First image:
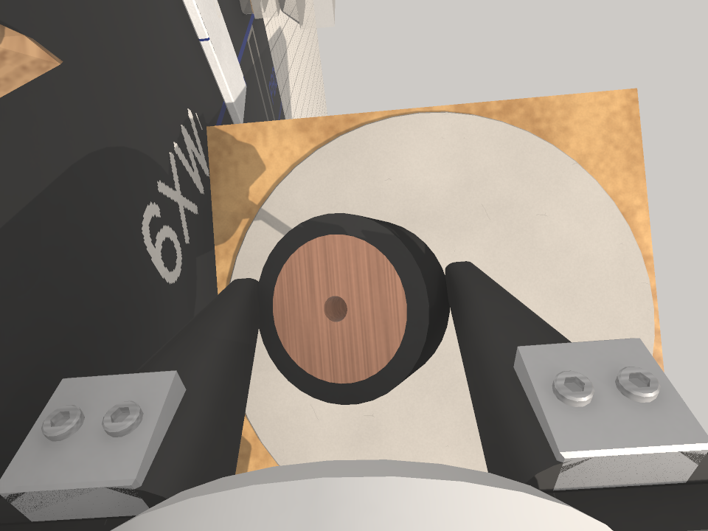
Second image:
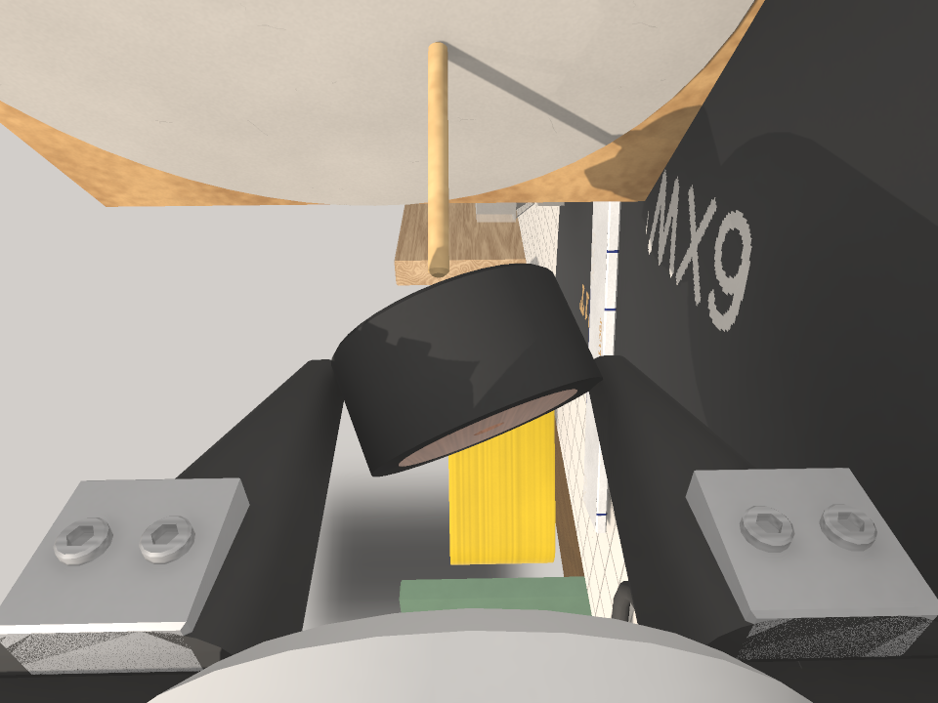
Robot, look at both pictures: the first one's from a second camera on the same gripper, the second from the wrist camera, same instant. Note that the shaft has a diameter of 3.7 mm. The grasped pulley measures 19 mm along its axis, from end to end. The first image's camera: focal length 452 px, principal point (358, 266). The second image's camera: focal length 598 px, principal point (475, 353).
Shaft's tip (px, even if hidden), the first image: (374, 295)
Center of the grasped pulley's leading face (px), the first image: (370, 301)
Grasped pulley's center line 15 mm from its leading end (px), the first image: (344, 306)
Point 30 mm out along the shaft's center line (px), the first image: (374, 301)
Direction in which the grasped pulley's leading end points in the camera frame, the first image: [0.40, -0.01, 0.92]
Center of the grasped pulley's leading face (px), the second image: (444, 322)
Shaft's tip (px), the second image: (438, 275)
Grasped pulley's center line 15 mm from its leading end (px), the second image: (478, 404)
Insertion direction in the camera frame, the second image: [-0.02, -0.97, 0.23]
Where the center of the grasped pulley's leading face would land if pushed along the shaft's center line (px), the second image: (444, 273)
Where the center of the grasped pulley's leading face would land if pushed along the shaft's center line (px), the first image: (370, 299)

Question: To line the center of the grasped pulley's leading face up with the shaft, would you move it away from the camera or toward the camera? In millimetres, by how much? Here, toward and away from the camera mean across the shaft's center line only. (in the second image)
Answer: Away, 1 mm

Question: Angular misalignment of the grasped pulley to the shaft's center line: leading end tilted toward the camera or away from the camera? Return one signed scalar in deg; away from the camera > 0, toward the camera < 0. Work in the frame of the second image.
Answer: 2

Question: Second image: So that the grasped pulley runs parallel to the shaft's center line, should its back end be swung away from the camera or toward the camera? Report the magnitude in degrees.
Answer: Away, 2°

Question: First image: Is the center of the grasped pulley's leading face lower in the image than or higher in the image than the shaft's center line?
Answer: Lower

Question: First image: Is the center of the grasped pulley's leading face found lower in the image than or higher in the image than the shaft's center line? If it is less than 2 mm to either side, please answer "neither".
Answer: neither

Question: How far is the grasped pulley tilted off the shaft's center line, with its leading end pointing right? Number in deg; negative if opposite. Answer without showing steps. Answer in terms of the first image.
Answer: 21

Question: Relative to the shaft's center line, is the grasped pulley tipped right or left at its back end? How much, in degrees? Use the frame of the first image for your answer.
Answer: Left, 21°
